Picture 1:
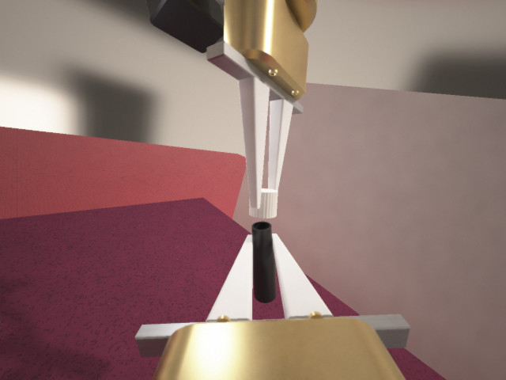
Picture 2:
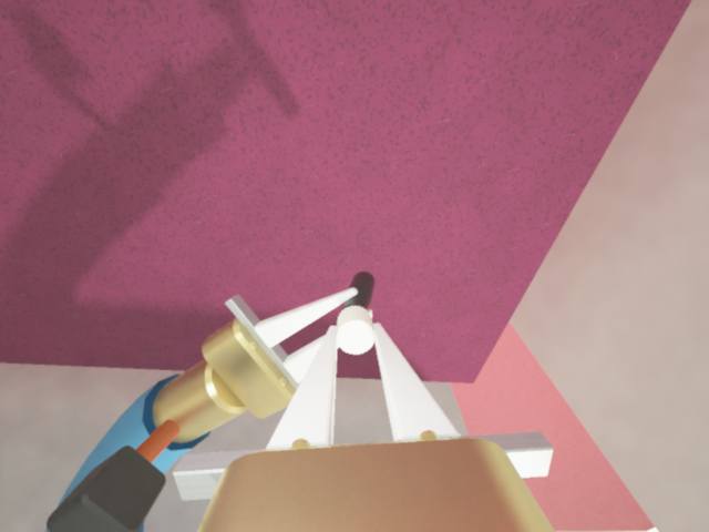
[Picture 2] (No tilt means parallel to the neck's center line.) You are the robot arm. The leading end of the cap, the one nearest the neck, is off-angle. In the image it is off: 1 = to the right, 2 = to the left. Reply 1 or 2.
2
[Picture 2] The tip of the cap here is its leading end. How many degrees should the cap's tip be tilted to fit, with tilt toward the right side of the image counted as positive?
10°
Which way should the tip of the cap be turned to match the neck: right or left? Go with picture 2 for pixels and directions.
Right
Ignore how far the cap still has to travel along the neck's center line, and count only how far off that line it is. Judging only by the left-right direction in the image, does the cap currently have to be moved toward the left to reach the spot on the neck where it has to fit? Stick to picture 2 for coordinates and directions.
Yes
